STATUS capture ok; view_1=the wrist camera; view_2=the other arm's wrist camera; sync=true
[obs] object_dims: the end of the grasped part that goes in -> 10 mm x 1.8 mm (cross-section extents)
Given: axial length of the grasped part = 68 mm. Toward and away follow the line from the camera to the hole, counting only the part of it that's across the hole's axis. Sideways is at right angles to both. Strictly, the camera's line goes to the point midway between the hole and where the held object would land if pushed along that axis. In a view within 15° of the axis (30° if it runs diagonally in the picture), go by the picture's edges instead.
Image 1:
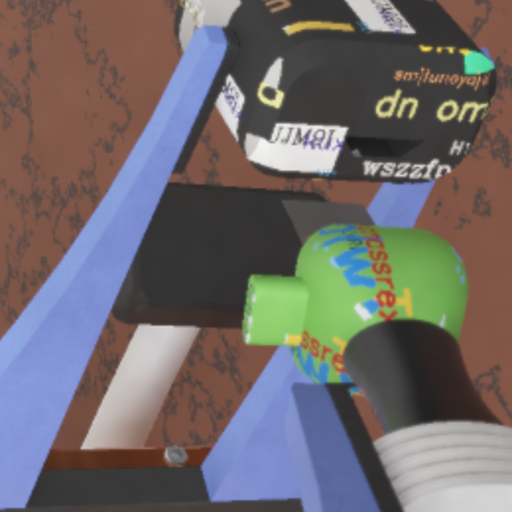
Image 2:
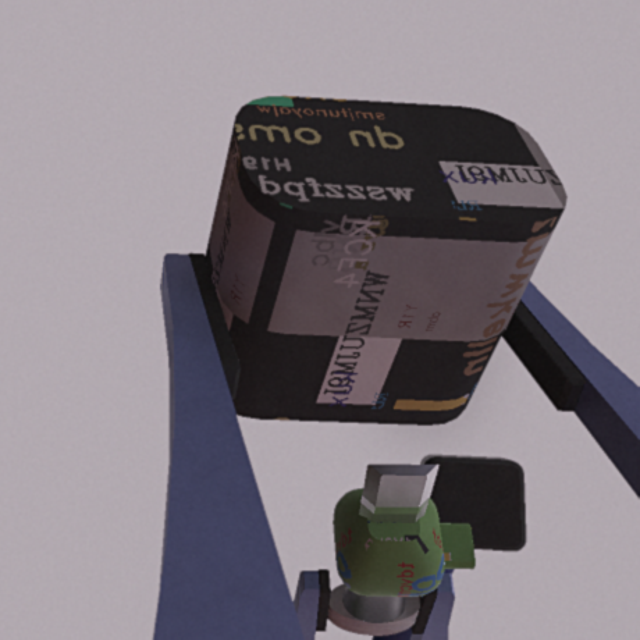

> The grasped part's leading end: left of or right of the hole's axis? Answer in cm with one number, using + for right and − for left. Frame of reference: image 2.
+1.42
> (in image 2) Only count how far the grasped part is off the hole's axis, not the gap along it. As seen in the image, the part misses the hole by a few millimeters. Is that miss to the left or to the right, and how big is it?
To the right, 14.2 mm
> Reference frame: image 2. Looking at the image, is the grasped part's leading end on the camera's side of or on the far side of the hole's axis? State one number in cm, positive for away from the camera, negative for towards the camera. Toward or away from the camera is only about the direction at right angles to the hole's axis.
+1.13
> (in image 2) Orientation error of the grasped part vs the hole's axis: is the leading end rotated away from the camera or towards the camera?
Towards
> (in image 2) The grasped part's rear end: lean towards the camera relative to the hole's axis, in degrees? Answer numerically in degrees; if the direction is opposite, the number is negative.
-17
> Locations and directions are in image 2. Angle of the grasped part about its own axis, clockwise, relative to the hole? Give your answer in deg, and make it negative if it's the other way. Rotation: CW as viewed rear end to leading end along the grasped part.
-6
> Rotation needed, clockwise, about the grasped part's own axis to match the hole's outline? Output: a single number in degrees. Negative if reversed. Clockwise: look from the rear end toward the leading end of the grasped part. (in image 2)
+6
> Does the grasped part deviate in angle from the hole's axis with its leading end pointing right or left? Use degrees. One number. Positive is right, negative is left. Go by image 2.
-6
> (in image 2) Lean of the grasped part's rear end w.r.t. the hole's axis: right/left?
Right
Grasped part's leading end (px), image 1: [320, 208]
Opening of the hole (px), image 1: [380, 147]
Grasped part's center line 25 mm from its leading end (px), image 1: [367, 295]
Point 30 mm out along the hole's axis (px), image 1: [478, 282]
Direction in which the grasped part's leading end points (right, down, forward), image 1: [-0.07, -0.45, 0.89]
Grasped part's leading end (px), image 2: [403, 469]
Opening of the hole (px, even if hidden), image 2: [316, 390]
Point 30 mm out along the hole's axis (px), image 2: [269, 525]
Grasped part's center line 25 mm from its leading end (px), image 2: [389, 534]
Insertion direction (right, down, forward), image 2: [0.09, -0.76, -0.64]
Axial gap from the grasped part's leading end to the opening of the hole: 1.96 cm
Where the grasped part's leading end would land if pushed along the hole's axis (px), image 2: [446, 378]
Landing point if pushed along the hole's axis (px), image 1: [265, 121]
